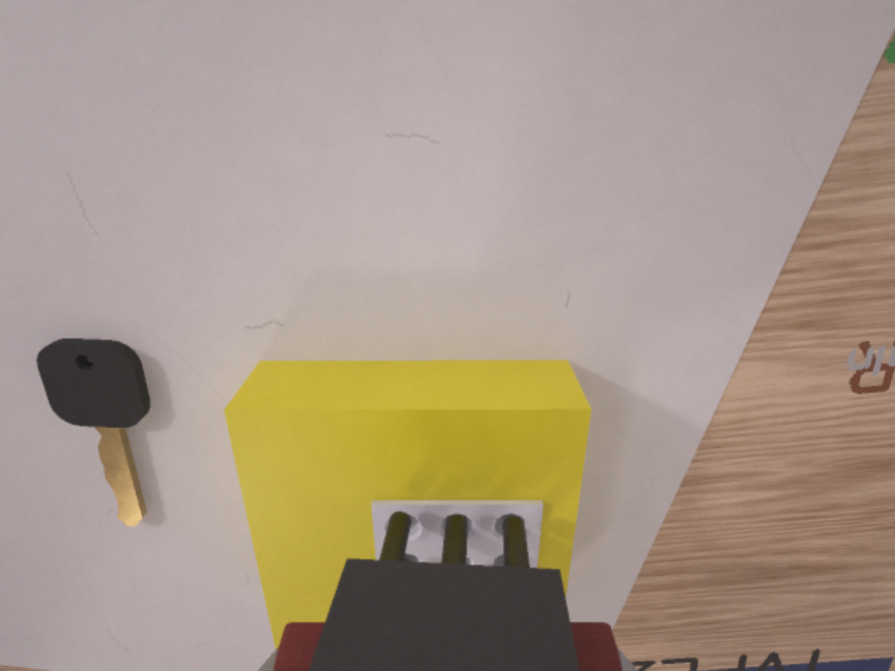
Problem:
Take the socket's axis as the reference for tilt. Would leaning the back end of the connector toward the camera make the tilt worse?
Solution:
Yes

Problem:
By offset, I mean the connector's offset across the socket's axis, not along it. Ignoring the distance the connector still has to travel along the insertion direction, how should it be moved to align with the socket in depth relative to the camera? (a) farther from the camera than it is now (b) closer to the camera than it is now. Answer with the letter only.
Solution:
a

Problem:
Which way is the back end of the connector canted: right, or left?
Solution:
It's canted left.
